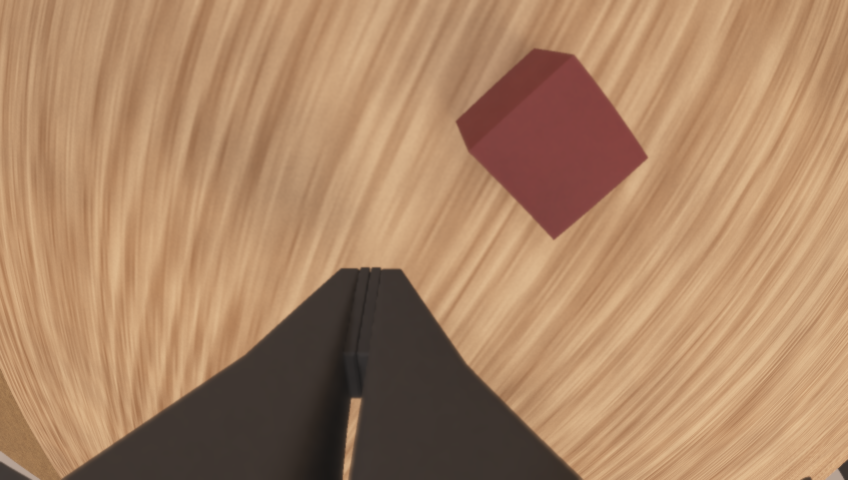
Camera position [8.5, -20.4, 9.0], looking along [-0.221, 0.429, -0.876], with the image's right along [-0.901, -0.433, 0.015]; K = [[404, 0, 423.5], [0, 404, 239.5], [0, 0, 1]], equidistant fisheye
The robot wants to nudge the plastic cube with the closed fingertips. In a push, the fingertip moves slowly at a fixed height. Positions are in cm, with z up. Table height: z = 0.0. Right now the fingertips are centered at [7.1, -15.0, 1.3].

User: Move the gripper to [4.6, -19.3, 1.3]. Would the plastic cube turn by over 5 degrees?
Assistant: Yes
